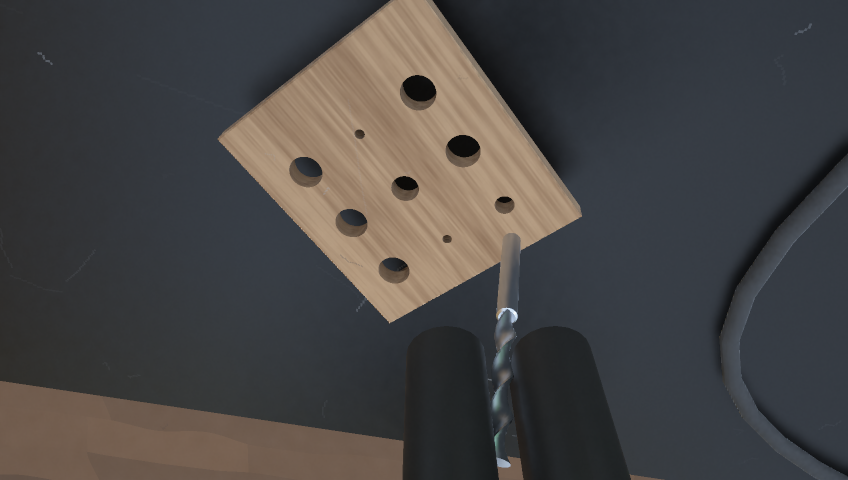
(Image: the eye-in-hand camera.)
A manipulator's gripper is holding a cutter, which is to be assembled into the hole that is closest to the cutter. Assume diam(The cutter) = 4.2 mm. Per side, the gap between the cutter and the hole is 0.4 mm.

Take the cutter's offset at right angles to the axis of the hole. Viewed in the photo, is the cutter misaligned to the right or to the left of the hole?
Right
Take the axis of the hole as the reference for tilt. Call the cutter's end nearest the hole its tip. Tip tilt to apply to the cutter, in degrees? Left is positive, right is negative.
+3°
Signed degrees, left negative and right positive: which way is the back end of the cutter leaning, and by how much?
-3°
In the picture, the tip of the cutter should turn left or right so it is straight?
left
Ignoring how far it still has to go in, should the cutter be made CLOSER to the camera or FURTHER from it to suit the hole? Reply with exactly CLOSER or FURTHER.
CLOSER
